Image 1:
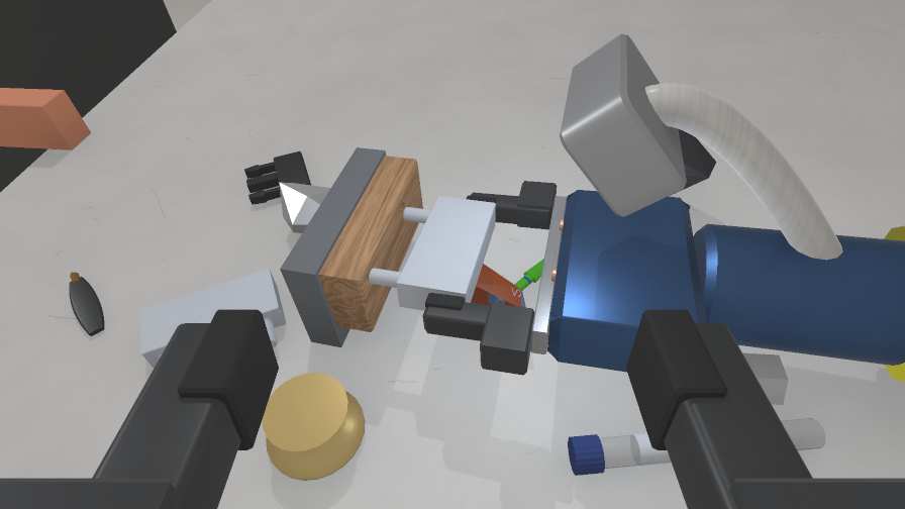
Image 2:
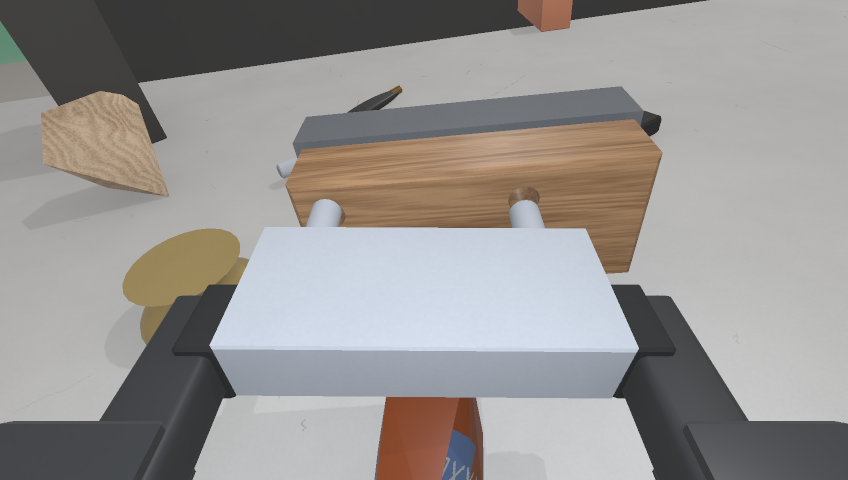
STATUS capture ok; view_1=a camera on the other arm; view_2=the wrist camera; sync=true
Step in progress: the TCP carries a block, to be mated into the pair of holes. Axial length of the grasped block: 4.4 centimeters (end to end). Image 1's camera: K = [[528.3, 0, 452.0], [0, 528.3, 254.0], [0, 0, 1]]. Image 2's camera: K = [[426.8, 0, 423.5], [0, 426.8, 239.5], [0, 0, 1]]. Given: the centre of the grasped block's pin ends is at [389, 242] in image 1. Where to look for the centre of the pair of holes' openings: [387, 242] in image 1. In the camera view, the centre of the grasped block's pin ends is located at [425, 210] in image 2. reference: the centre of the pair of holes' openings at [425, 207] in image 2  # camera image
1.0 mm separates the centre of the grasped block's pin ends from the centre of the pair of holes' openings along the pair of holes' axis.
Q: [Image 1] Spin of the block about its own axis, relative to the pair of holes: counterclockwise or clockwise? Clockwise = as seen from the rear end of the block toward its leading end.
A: Clockwise
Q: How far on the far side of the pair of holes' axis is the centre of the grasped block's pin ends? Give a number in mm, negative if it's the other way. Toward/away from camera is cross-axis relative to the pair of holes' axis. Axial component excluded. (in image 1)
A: 0
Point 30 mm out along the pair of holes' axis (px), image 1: [449, 251]
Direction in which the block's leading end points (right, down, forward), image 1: [-0.97, -0.14, 0.21]
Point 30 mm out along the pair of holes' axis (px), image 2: [424, 303]
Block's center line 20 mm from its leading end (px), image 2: [424, 269]
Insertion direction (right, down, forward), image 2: [0.01, -0.65, 0.76]
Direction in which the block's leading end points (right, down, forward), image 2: [0.01, -0.65, 0.76]
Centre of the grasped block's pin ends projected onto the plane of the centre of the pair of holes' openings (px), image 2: [425, 207]
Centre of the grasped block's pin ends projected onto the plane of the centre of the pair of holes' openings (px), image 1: [387, 242]
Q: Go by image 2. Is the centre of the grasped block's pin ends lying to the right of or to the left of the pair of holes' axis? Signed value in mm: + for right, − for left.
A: 0
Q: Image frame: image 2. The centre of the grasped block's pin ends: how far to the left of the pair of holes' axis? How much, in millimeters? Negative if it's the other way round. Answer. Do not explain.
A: 0
